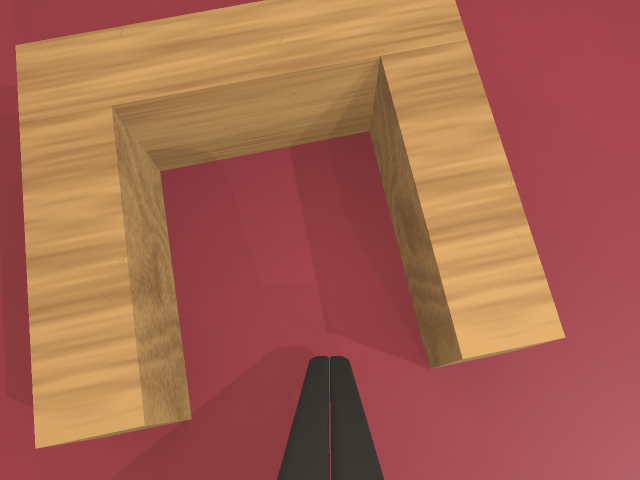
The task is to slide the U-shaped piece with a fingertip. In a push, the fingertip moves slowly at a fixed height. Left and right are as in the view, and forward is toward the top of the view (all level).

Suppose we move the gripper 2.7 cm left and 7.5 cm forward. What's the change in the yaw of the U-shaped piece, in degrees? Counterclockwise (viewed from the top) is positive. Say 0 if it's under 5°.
0
